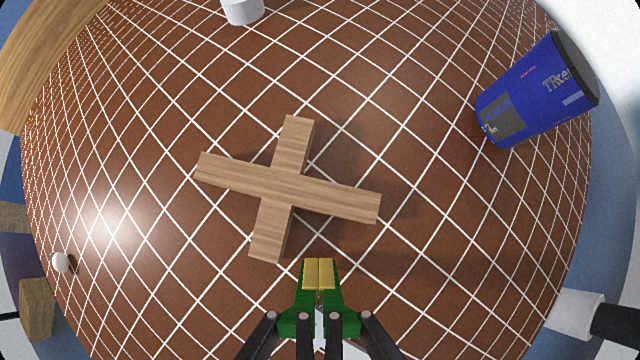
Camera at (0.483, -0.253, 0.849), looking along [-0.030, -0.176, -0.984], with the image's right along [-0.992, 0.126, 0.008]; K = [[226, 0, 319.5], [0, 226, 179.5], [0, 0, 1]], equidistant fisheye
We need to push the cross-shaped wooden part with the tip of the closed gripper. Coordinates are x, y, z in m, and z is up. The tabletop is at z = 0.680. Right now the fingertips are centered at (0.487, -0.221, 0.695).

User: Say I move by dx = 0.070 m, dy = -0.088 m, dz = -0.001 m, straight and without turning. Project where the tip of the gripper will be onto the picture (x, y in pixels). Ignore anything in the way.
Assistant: (214, 156)

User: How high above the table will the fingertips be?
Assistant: 0.014 m

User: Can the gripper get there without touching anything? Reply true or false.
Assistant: false

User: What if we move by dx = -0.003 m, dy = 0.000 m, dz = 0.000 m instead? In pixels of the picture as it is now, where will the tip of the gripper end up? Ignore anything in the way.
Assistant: (322, 266)

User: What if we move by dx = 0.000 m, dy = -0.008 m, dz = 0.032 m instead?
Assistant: (316, 265)

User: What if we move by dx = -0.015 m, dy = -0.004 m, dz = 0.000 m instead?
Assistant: (339, 257)

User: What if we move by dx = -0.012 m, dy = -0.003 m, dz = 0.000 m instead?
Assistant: (335, 260)

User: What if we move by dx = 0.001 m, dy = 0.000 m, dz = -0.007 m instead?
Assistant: (317, 264)
